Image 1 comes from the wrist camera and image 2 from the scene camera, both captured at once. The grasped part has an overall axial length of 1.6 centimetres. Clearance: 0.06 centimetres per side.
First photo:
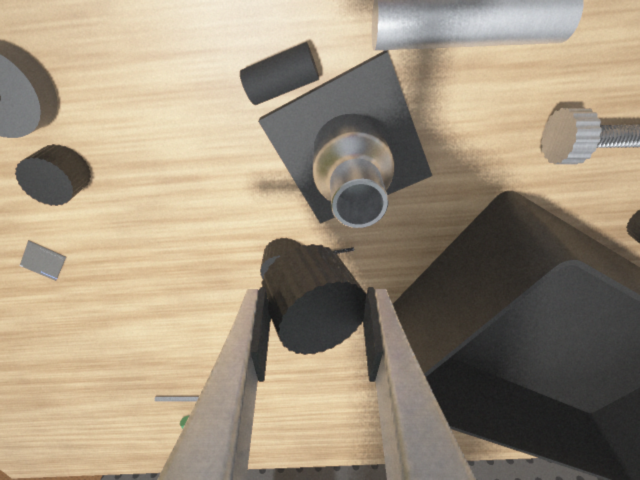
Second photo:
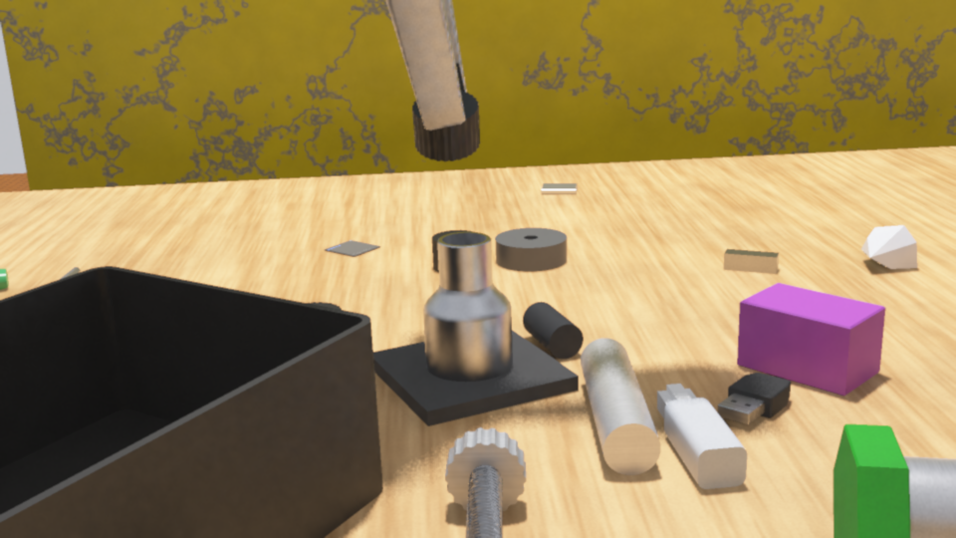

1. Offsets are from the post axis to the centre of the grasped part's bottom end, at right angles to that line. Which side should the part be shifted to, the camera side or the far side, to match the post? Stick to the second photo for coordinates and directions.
The camera side, 19.5 mm.
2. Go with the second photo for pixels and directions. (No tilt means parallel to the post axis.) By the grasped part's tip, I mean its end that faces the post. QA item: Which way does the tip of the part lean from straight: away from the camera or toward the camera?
The tip leans 22° away from the camera.
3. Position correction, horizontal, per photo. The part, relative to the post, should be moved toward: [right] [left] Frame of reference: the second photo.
Right
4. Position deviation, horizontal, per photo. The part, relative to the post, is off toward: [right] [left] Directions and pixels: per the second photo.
Left
